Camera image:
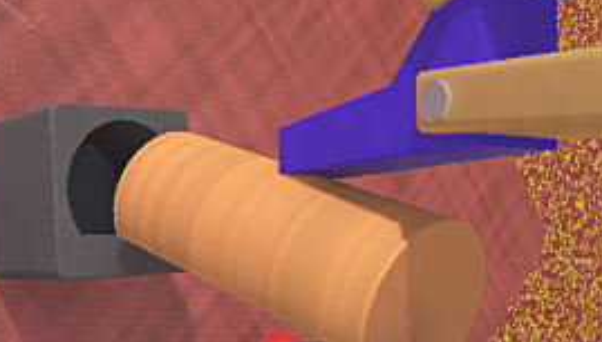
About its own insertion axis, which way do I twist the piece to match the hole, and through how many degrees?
Counterclockwise, through 3 degrees.

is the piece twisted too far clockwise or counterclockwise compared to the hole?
clockwise

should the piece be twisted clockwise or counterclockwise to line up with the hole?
counterclockwise

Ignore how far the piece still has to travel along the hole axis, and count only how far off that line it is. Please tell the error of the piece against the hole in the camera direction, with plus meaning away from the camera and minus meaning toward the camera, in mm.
+5.2 mm

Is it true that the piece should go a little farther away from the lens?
No

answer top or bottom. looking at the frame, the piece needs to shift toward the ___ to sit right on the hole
top

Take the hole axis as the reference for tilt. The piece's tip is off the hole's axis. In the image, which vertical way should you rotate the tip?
Down

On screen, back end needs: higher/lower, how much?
Higher, 19°
